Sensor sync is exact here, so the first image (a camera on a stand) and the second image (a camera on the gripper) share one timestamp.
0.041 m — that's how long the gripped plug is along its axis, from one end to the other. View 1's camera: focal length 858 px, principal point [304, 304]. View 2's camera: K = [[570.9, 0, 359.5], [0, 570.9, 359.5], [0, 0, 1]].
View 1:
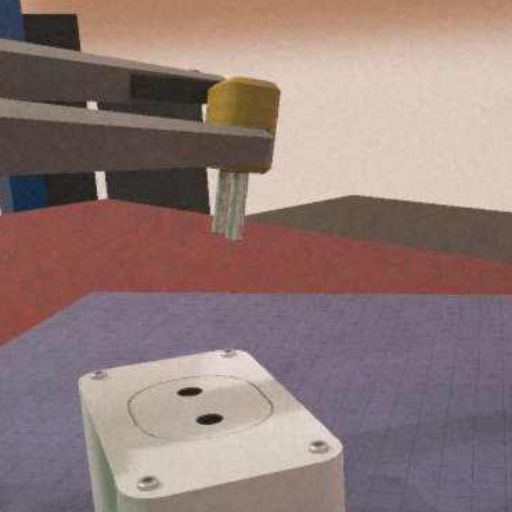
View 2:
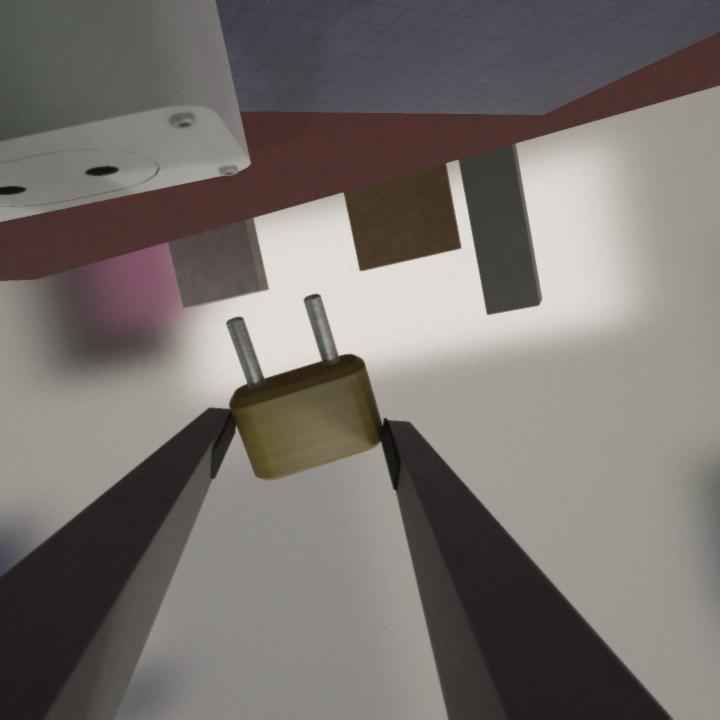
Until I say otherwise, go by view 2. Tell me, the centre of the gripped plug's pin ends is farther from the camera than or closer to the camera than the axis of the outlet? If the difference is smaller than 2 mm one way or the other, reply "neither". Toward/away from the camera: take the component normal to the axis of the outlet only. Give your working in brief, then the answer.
View 2: tip at [272, 307], outlet at [55, 180]
View 1: tip at [225, 237], outlet at [199, 404]
Let g be the gap along the axis, d the offset away from view 2's camera, and s the offset to the right in view 2
s ≈ 38.0 mm
In view 2 it looks 32.3 mm out along the axis: 0.96 g + 0.26 d - 0.04 s = 32.3
In view 1 it looks 11.1 mm across the axis (right is positive): 1.0 d + 0.05 s = 11.1
Solving: g = 32.7 mm, d = 9.2 mm
Answer: farther
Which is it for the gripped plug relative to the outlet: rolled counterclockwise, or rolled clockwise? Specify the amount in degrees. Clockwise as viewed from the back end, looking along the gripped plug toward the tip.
5° clockwise
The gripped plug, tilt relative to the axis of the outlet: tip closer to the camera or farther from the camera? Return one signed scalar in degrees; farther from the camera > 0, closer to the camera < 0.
-11
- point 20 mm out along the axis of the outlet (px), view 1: [192, 324]
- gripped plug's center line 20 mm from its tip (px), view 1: [234, 162]
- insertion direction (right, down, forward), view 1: [0.05, 0.96, 0.27]
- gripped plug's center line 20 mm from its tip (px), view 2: [297, 383]
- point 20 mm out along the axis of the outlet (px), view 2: [80, 280]
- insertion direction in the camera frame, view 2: [-0.20, -0.97, -0.10]
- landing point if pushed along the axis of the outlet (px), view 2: [242, 168]
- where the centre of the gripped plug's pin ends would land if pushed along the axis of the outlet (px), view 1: [234, 351]
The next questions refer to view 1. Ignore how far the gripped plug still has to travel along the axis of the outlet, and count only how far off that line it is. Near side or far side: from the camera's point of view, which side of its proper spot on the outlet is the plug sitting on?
Far side
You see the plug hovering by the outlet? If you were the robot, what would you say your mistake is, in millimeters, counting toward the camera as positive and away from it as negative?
-37.8 mm
